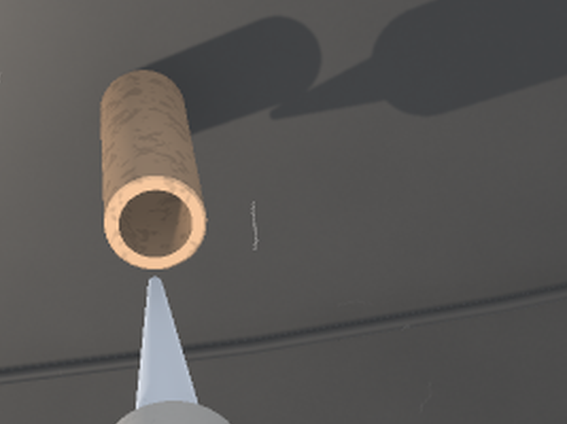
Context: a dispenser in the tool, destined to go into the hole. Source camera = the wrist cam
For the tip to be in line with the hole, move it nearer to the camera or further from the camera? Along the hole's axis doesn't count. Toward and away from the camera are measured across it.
Nearer

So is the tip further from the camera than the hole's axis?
Yes
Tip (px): (155, 282)
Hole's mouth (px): (155, 224)
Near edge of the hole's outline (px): (151, 190)
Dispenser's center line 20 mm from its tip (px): (161, 348)
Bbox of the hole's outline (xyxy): [118, 190, 192, 257]
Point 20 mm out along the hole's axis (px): (162, 285)
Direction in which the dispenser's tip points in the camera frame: [0.03, -0.31, 0.95]

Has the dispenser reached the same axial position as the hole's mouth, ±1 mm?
Yes
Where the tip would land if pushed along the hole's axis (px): (155, 282)
